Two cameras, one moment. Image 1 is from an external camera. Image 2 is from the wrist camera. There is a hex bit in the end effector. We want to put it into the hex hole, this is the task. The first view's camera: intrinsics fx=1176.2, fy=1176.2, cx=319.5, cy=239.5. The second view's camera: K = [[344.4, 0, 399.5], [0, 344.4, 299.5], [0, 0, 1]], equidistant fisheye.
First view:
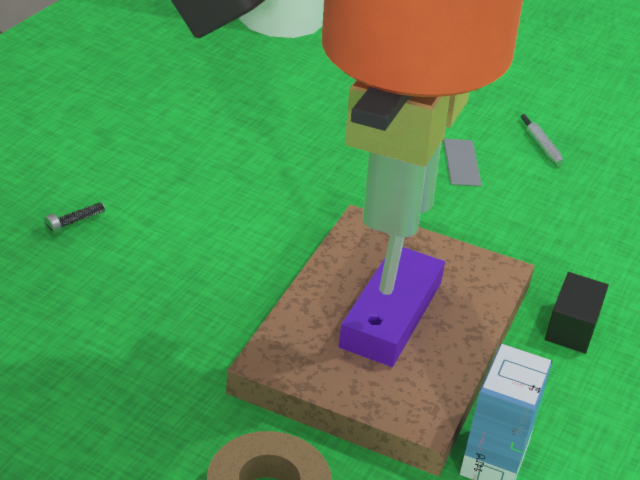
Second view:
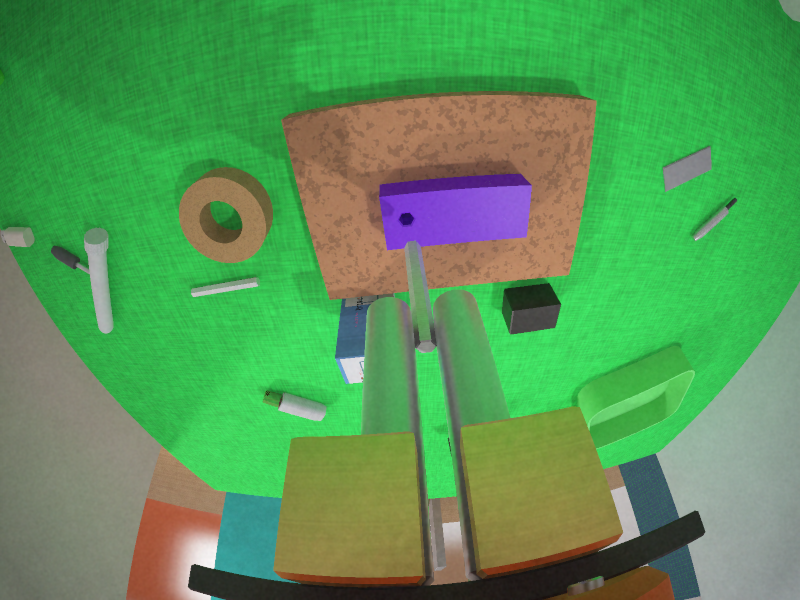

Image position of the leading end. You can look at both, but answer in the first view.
[385, 290]
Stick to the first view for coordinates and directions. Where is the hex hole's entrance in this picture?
[374, 319]
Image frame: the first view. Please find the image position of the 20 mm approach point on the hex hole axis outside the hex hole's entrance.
[379, 286]
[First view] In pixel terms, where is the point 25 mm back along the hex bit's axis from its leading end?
[394, 247]
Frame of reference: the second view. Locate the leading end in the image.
[412, 246]
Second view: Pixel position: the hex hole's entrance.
[406, 219]
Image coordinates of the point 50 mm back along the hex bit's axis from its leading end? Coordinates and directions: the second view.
[425, 343]
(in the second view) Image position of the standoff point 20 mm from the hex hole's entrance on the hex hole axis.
[409, 243]
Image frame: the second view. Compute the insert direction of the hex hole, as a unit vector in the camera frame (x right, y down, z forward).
[-0.04, -0.65, 0.76]
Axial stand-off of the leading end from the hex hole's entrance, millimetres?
18.0 mm
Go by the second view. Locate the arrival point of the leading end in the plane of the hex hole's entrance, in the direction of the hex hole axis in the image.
[409, 224]
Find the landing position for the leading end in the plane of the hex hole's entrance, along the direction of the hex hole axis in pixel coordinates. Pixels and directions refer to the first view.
[381, 320]
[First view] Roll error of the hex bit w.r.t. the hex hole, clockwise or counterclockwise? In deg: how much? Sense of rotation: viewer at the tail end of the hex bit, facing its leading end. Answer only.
counterclockwise, 1°
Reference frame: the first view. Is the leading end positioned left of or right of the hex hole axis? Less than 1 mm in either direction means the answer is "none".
right
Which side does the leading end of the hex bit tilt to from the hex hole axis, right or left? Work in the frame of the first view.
left
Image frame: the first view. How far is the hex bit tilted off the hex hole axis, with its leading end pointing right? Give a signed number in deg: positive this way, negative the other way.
-2
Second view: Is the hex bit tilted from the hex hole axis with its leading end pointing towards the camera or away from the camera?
towards
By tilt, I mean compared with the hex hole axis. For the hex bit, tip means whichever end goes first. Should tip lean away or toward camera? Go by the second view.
away
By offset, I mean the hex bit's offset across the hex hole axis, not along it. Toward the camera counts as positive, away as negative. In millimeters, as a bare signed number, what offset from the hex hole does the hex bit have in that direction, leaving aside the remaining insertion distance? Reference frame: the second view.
-2.8
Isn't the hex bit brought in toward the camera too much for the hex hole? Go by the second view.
No
